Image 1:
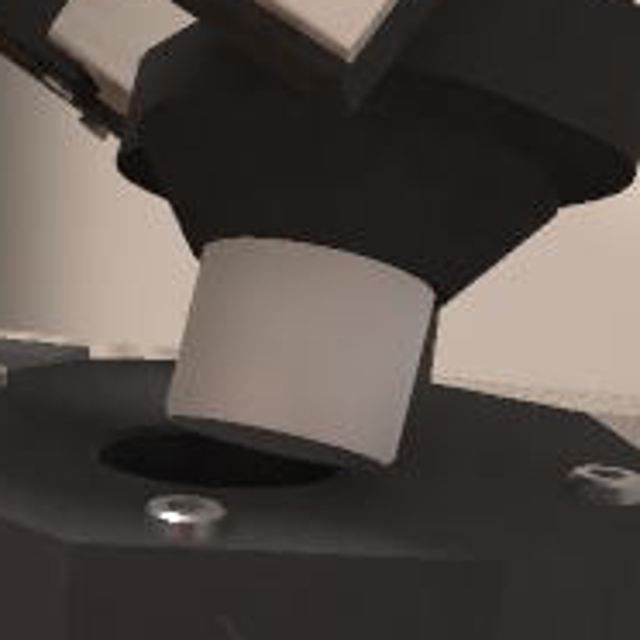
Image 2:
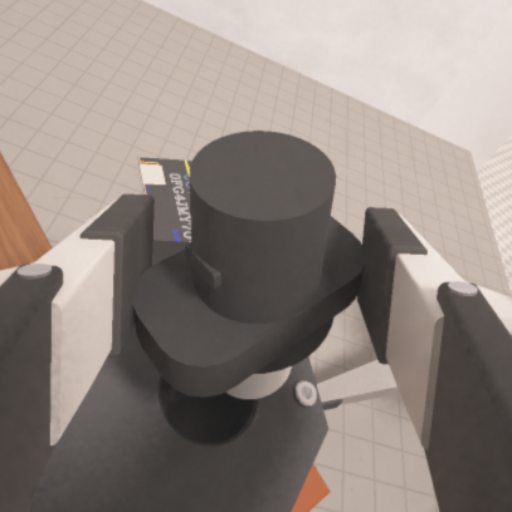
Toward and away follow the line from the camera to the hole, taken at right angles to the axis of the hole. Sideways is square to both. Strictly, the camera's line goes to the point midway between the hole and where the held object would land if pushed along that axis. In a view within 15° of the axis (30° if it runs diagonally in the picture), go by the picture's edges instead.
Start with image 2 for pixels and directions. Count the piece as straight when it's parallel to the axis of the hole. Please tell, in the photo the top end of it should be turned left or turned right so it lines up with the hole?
right
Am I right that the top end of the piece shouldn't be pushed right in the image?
No
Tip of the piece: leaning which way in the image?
Right
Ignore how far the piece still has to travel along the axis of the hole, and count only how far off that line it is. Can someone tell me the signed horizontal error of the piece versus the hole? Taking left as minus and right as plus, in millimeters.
+4 mm
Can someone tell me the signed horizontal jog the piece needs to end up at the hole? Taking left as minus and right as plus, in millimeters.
-4 mm
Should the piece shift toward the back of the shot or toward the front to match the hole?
Toward the front
